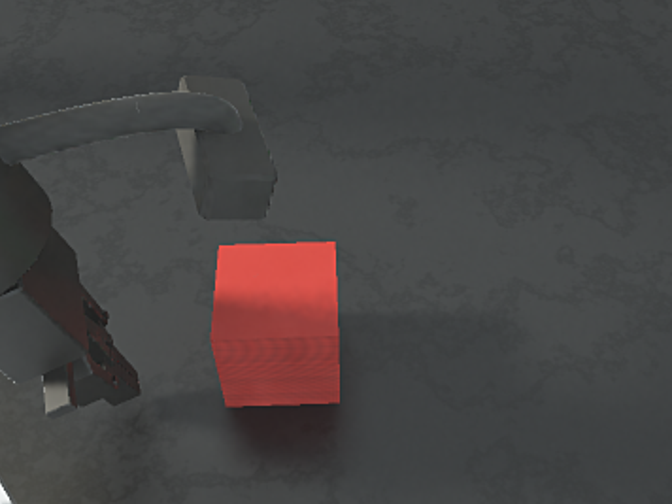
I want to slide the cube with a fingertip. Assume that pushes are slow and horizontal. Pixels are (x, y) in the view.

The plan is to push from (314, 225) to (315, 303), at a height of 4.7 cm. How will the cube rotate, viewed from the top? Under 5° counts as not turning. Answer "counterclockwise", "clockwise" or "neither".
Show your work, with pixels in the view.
In the view, it goes mostly down.
The center of mass is at (280, 325). Projected to the push's height, it's at (277, 304).
The push's line passes right of the center of mass.
Pushing down, right of the center of mass, turns it clockwise.
Answer: clockwise
